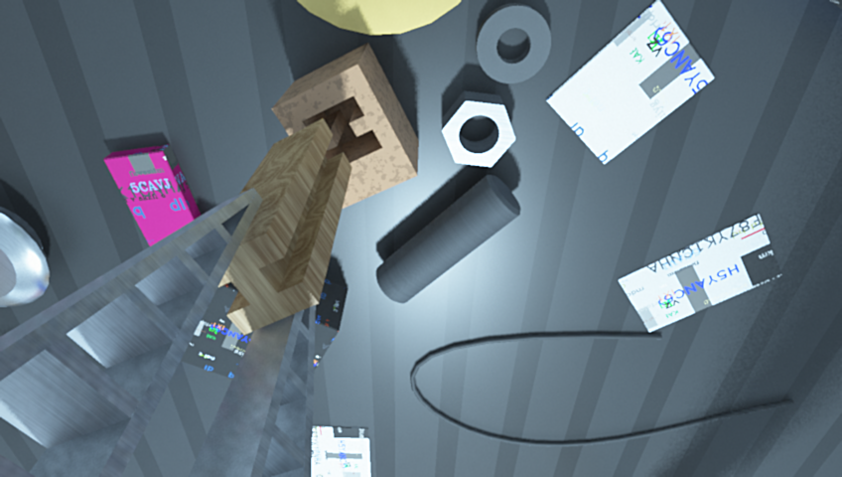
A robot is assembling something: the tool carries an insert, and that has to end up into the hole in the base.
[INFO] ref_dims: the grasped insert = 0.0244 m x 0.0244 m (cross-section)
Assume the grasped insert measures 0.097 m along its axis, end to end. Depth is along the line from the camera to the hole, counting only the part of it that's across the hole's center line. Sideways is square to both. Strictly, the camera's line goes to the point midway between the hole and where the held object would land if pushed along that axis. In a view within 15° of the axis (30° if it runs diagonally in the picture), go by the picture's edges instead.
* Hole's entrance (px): (343, 134)
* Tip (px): (313, 155)
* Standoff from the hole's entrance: 10.1 mm
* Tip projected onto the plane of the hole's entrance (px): (318, 146)
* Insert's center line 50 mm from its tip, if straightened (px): (285, 213)
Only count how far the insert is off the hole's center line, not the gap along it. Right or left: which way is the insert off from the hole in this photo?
It's off to the left.
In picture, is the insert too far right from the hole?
No
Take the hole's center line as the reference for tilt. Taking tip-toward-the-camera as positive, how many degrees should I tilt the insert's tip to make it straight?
3 degrees
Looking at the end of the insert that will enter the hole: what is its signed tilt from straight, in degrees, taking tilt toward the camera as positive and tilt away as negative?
-3°
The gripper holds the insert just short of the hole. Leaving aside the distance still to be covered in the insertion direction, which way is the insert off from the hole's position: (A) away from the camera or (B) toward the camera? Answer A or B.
A
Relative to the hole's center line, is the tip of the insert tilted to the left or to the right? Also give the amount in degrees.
Left, 1°
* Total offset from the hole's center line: 13.0 mm
